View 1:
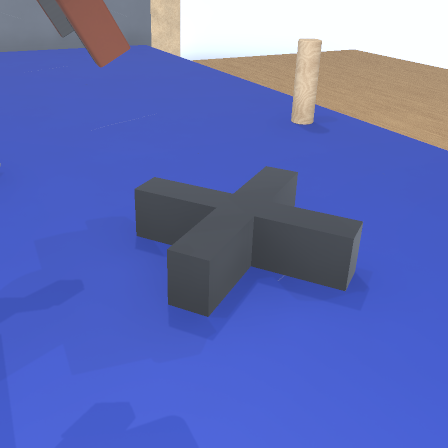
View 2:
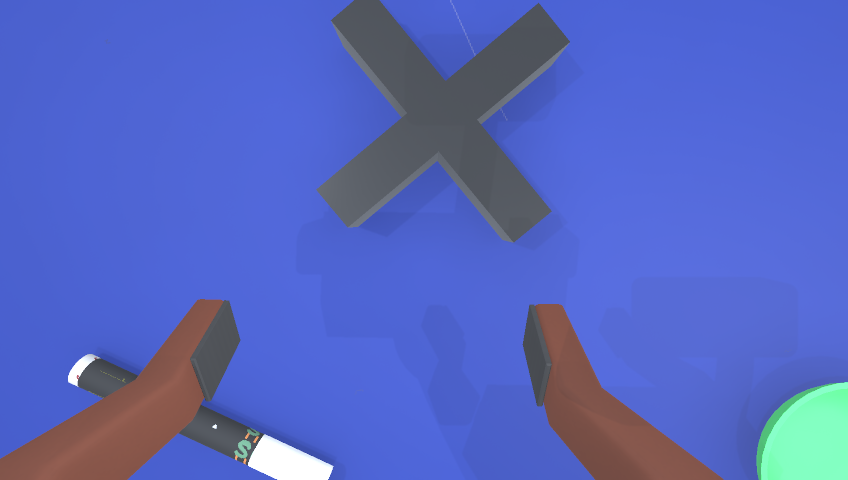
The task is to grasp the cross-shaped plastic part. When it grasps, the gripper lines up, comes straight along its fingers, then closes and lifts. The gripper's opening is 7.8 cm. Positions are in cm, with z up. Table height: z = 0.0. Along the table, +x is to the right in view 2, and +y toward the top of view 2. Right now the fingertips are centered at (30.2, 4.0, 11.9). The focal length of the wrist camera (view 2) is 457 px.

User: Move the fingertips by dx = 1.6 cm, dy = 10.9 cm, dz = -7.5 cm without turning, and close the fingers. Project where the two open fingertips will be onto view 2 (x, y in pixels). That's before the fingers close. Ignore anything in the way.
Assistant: (343, 26) and (527, 28)

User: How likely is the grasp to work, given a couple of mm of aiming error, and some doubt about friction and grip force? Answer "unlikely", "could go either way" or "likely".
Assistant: unlikely
